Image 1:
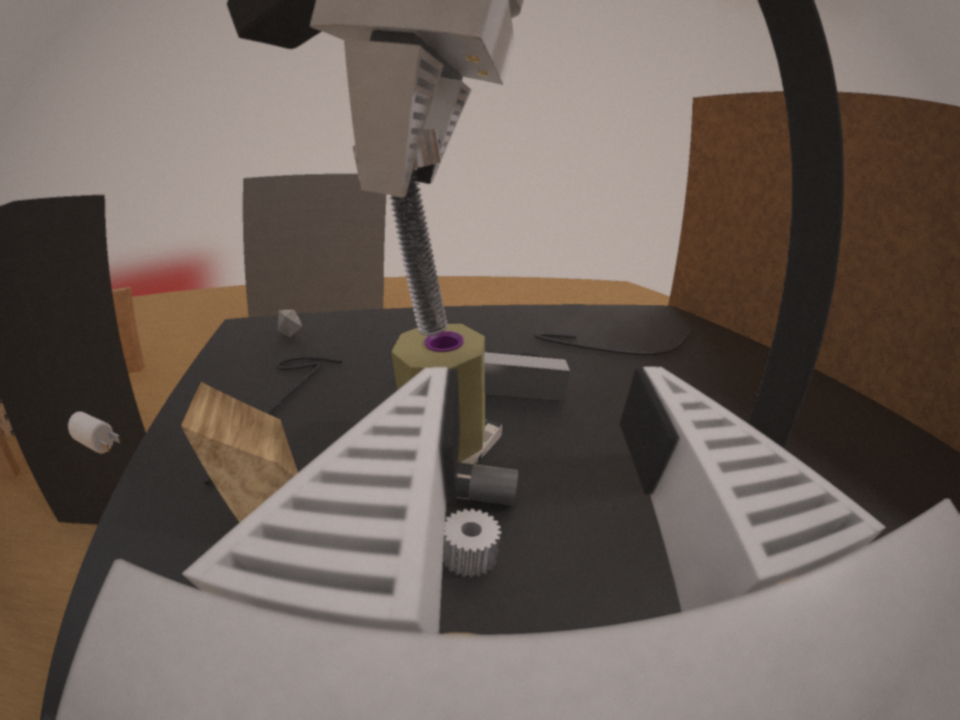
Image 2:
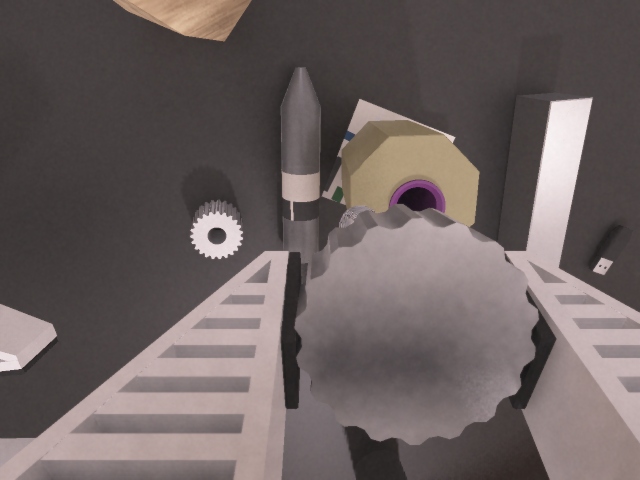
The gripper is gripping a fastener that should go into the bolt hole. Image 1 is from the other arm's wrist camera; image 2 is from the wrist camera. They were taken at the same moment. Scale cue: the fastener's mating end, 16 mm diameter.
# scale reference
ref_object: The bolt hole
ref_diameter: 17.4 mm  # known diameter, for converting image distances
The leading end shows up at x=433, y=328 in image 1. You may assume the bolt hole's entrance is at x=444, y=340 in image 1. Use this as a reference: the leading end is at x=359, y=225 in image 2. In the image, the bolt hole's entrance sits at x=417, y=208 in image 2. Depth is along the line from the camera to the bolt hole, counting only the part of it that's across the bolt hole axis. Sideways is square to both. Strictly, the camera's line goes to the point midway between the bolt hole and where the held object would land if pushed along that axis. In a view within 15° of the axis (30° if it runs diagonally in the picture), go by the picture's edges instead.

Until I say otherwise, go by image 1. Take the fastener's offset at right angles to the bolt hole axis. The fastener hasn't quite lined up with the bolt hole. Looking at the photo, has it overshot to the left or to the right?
It has overshot to the left.
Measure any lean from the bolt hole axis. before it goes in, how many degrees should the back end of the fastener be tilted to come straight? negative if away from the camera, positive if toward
+2°
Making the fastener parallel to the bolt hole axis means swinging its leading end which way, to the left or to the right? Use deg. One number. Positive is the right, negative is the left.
-7
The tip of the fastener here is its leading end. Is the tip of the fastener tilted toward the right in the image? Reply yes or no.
yes
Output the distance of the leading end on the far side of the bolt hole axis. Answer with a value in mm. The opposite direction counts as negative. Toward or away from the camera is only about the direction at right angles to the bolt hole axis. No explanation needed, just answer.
-25.9
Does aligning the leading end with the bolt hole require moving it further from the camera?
yes
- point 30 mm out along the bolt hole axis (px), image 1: x=441, y=294
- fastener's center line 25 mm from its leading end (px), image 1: x=423, y=284
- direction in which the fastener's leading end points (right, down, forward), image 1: [0.14, 0.85, 0.51]
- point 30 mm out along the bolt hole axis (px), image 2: x=435, y=230
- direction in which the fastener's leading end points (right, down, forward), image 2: [0.00, -0.22, 0.98]
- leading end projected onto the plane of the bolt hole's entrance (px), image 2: x=355, y=210
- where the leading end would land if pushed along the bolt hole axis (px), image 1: x=436, y=363
